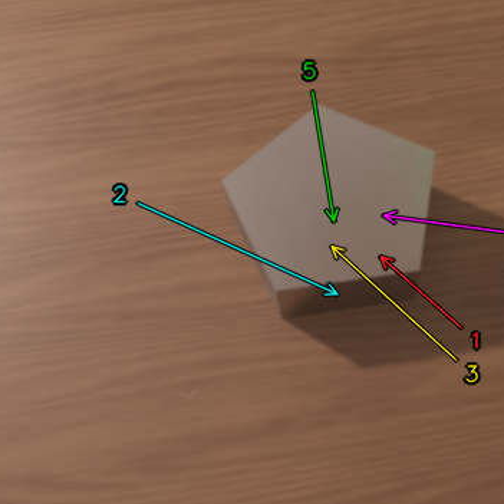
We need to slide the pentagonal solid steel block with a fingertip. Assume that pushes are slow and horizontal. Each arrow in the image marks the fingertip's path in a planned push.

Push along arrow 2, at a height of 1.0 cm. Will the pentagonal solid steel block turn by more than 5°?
Yes
